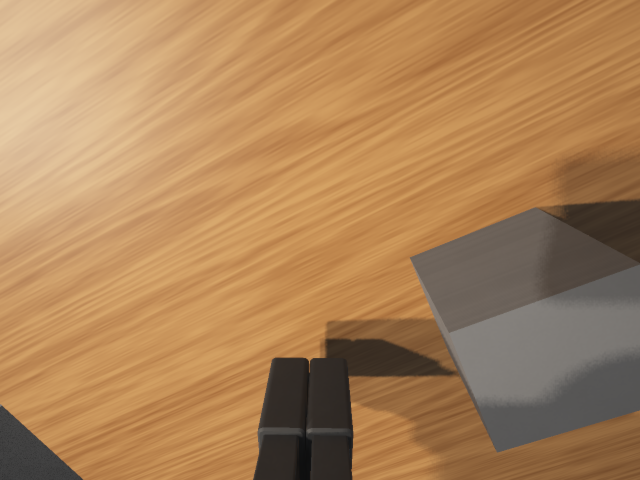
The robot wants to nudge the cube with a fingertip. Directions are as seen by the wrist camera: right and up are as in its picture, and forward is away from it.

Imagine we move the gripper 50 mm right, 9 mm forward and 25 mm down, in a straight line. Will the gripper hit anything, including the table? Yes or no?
No
